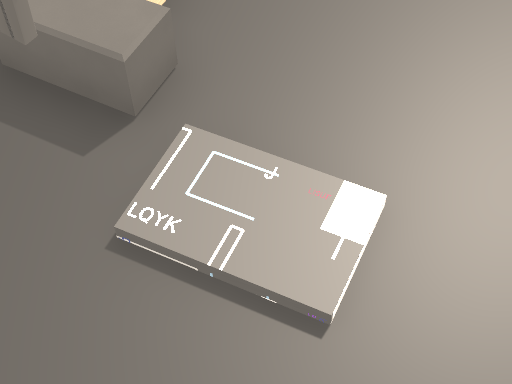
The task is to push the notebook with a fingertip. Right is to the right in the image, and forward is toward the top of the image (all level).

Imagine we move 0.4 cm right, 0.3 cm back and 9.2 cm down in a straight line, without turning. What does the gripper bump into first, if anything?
The table
